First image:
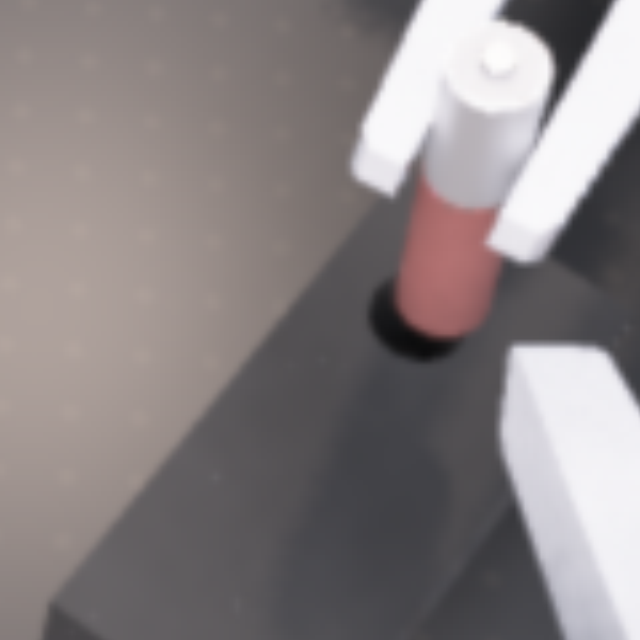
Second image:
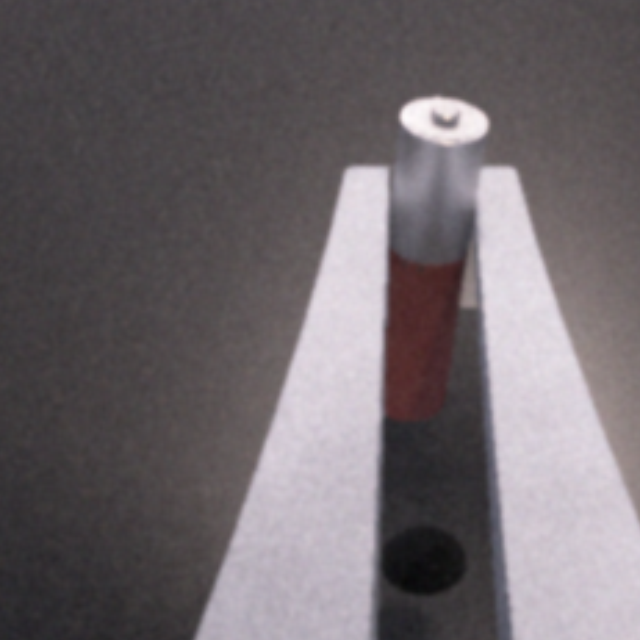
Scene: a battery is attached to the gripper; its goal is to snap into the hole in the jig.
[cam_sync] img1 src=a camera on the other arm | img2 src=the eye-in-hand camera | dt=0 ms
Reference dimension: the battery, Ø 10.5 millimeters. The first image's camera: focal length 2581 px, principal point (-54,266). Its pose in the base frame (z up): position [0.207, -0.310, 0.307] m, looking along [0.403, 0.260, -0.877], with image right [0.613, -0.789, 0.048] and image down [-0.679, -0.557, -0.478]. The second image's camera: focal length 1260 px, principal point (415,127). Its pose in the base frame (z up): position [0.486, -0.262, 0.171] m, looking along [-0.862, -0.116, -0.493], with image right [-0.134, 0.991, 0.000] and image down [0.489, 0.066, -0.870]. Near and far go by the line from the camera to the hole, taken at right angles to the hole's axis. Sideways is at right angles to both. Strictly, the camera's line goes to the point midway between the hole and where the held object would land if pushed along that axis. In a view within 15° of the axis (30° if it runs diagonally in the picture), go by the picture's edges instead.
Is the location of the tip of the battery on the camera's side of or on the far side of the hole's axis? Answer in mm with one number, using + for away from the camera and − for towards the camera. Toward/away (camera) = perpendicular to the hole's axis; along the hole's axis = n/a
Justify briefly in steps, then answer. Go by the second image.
The second image: bottom at (406,396), hole at (423,560)
The first image: bottom at (442,297), hole at (418,316)
Let g be the gap along the axis, d the offset away from the second image's camera, and s the offset to the right in the second image
s ≈ -2.3 mm
In the second image it looks 21.2 mm out along the axis: 0.66 g + 0.75 d + 0.01 s = 21.2
In the first image it looks 3.1 mm out along the axis: 0.5 g - 0.86 d + 0.06 s = 3.1
Solving: g = 21.9 mm, d = 9.0 mm
So: +9.0
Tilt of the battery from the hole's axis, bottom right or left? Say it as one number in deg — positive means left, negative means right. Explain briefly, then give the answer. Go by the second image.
Bottom at (406,396)
30 mm back along its center line: (431,215)
If it were straight, that would be at (405,212)
The difference has a component of 25.8 px right
At about 8.01 px/mm, that's 25.8 / 8.01 = 3.2 mm
Its tail end leans asin(3.2 / 30) = 6° that way, so its bottom points left
So: +6
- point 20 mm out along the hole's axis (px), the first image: (454,236)
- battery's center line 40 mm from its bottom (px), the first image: (491,88)
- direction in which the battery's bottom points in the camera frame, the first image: [0.04, 0.53, 0.85]
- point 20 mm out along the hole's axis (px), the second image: (423,453)
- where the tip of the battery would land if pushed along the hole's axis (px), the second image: (407,511)
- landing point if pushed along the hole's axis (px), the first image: (403,382)
